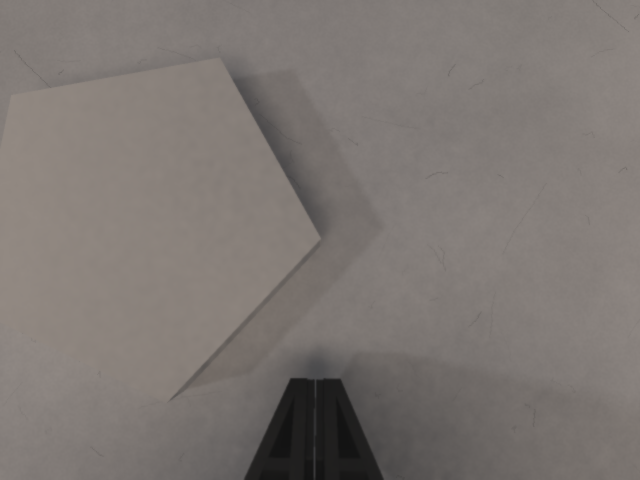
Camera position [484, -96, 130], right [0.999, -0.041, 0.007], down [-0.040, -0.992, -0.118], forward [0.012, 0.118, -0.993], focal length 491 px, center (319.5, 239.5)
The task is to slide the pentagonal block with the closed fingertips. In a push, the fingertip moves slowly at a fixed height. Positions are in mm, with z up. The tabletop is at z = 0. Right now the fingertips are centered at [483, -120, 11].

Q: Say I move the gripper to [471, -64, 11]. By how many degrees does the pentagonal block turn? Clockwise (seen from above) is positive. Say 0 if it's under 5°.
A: -35
